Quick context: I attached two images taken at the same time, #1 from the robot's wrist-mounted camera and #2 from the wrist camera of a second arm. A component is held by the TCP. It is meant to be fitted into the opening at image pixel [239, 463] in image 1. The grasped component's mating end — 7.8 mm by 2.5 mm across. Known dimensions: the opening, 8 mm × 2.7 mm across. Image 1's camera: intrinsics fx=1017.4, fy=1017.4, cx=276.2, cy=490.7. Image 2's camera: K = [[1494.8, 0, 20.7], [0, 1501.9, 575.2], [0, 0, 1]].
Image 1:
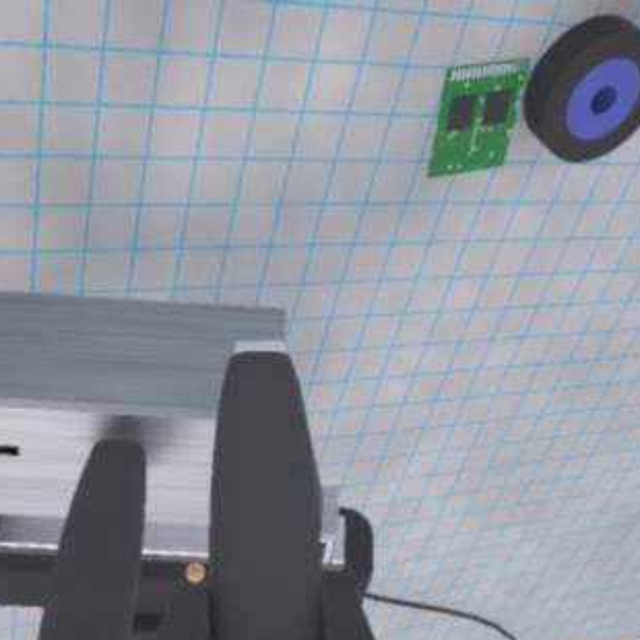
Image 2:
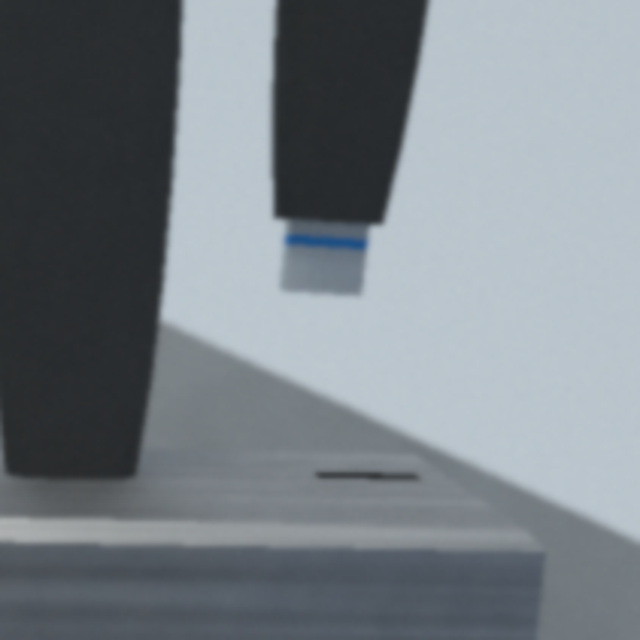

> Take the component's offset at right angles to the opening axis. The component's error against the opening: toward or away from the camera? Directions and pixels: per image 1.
Toward
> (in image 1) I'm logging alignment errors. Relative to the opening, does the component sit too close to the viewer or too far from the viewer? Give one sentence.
It sits too close to the viewer.
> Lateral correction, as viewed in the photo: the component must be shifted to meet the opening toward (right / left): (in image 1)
Left
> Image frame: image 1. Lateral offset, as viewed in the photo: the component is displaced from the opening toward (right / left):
Right
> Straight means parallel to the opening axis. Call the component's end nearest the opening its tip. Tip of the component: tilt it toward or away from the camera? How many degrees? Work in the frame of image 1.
Toward, 2°
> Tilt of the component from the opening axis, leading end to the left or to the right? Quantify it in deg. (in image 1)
left, 3°
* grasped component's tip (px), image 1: [259, 347]
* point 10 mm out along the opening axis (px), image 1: [237, 500]
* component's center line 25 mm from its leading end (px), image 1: [262, 448]
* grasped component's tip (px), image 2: [320, 293]
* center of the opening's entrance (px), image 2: [367, 476]
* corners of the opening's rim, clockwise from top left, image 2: [312, 471], [414, 473], [423, 480], [319, 478]
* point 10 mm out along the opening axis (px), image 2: [377, 345]
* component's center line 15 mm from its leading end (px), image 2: [336, 135]
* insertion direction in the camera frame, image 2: [-0.02, 0.97, 0.25]
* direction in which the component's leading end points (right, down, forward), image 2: [-0.06, 0.97, 0.22]
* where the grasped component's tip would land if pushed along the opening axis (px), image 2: [312, 409]
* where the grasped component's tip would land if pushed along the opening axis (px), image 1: [261, 306]
